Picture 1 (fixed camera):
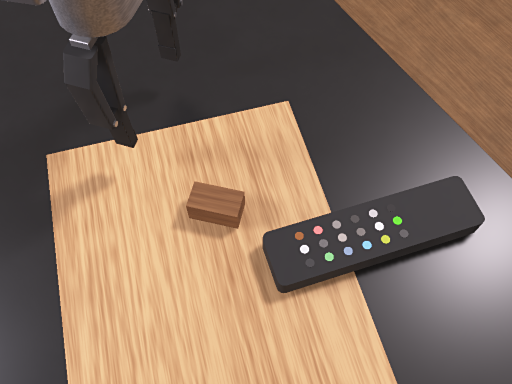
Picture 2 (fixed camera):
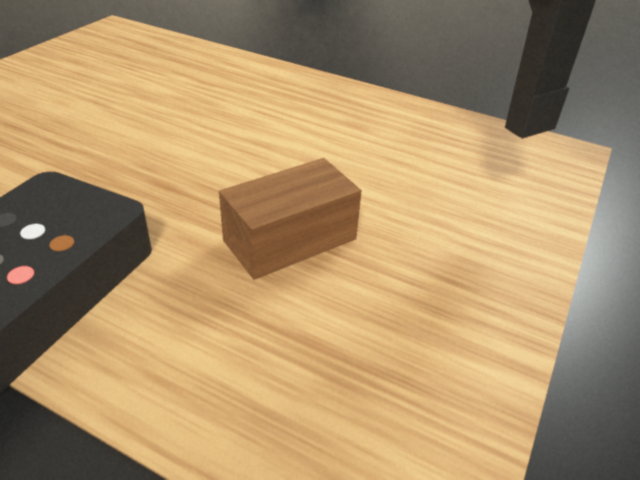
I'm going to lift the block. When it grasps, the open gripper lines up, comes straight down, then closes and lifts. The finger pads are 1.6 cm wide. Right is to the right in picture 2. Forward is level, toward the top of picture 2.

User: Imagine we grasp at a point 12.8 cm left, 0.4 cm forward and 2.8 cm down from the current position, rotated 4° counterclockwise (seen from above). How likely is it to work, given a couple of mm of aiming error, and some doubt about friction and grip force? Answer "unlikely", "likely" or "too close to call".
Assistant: likely
